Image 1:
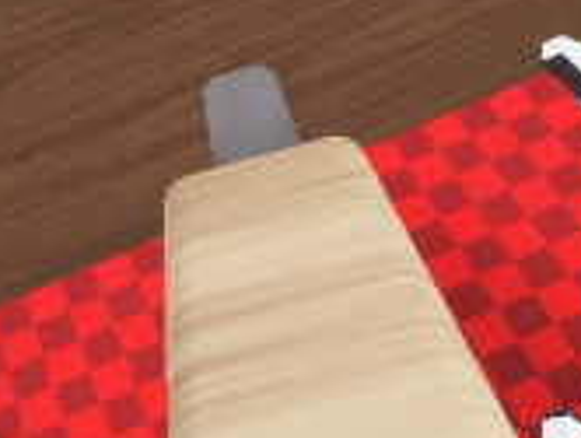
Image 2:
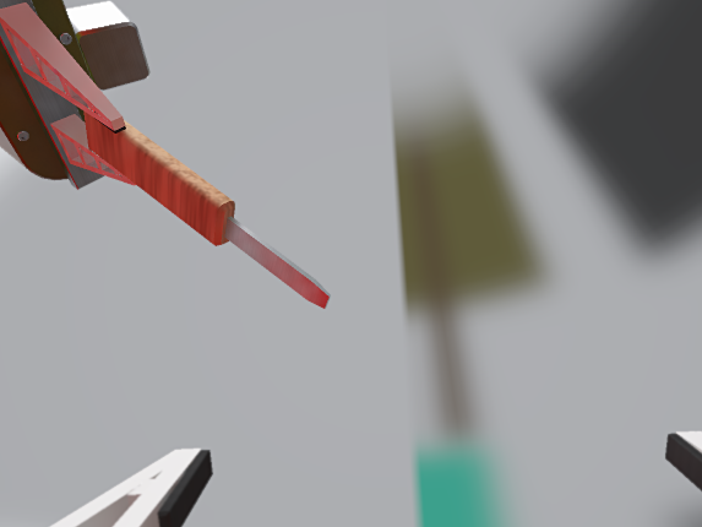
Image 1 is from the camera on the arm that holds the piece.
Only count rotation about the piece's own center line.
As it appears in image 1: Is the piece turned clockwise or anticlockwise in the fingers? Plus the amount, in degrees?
anticlockwise, 14.0°
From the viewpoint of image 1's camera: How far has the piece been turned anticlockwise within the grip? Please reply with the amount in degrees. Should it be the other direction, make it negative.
14.0
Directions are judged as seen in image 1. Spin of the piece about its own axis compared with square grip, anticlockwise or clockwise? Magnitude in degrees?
anticlockwise, 14.0°
